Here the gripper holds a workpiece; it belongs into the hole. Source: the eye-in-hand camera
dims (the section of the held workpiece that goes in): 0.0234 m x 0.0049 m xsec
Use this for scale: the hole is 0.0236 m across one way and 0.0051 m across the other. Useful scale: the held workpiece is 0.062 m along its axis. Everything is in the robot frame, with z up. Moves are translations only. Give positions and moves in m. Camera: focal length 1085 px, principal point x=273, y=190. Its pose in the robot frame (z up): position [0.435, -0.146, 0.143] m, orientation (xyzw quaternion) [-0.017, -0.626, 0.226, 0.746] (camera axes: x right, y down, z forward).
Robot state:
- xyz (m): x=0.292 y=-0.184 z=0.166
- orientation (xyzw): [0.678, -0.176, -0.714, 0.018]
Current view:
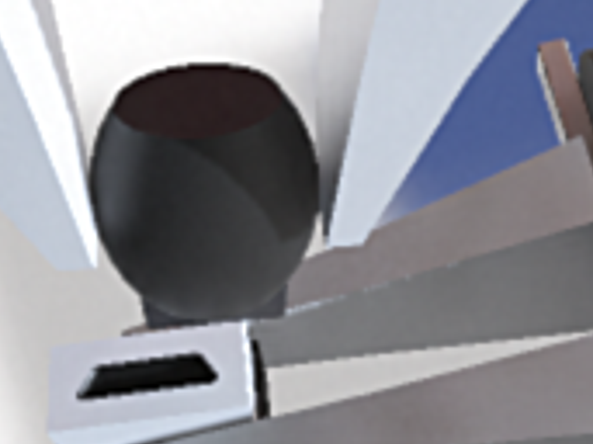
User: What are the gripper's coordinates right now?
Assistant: x=0.292 y=-0.184 z=0.166

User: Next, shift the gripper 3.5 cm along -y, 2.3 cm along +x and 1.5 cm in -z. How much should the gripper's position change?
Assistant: x=0.023 y=-0.035 z=-0.015

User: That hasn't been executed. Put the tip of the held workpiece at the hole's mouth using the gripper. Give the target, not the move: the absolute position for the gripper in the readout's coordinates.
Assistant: x=0.279 y=-0.180 z=0.152
